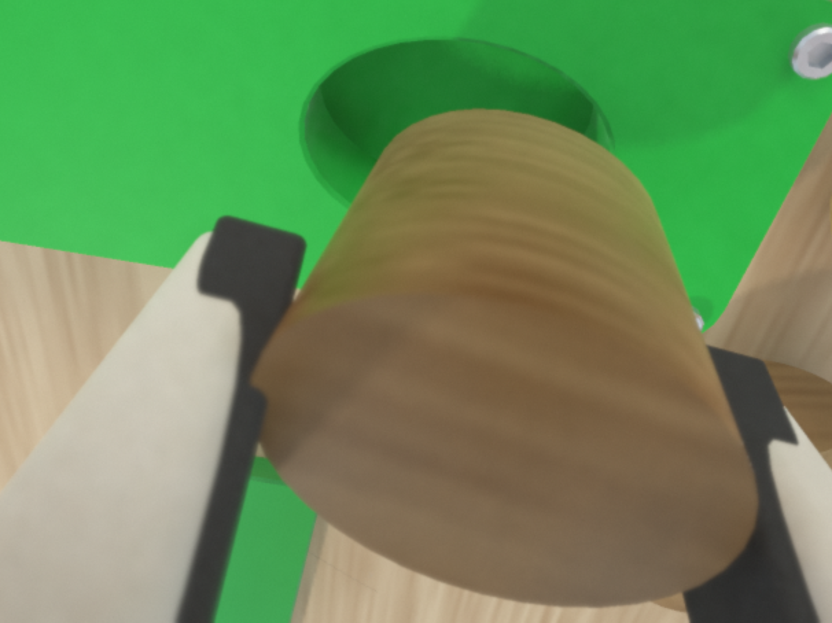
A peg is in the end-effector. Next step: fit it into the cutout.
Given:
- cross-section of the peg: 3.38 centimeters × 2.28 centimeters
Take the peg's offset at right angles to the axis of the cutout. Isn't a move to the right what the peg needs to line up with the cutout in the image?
No

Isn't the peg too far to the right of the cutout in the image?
Yes

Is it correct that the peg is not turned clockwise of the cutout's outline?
No

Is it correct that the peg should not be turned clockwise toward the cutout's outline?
Yes

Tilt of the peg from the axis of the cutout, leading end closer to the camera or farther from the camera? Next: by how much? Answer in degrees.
12° farther

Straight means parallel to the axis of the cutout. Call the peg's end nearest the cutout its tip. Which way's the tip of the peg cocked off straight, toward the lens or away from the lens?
Away

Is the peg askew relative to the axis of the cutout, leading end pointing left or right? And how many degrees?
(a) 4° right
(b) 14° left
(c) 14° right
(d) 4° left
a

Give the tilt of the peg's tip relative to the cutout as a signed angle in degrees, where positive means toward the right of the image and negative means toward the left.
+4°

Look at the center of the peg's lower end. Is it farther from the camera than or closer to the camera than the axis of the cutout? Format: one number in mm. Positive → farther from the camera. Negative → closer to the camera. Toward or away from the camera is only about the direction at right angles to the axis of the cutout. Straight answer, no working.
3

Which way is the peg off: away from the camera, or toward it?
away

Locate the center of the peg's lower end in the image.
(516, 215)

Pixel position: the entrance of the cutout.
(457, 151)

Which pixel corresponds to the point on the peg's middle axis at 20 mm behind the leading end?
(511, 291)

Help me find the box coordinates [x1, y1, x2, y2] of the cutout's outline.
[304, 41, 610, 243]

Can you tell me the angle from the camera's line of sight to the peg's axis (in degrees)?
21

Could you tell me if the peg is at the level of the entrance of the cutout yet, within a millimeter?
no

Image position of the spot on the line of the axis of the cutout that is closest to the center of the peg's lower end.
(458, 197)

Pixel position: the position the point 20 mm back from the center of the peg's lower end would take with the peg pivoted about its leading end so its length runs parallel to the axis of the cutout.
(529, 329)
